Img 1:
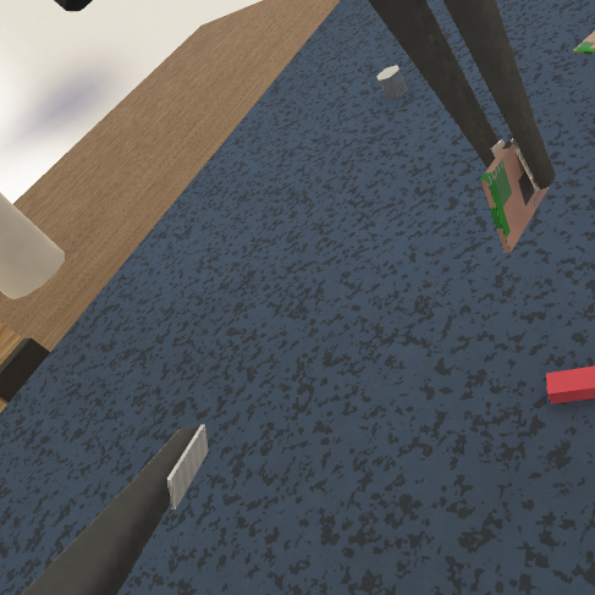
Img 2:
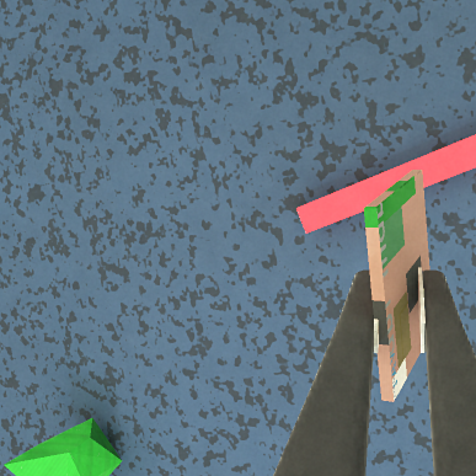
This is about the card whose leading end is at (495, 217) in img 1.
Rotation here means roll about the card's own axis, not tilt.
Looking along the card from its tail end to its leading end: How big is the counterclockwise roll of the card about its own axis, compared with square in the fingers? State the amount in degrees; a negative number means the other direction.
19

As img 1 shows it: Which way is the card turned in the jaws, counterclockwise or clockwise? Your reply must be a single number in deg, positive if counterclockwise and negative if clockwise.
-19
